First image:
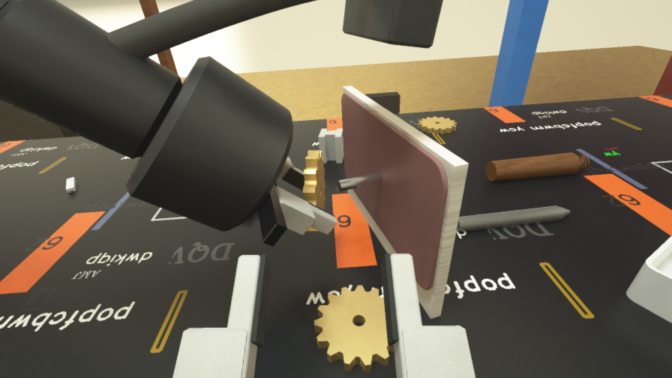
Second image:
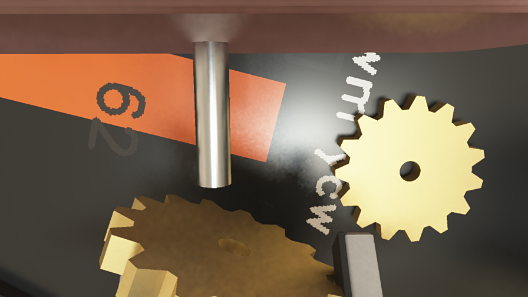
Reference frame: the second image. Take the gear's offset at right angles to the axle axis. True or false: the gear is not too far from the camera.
True
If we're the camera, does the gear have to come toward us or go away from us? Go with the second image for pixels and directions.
away from us
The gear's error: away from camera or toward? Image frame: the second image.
Toward the camera.
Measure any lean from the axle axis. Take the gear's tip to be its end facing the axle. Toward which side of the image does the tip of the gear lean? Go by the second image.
Right
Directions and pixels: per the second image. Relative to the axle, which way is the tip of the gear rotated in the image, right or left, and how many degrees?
Right, 21 degrees
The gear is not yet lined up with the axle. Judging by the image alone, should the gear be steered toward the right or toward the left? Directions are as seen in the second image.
Toward the left
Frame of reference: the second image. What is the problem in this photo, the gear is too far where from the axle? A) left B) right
B
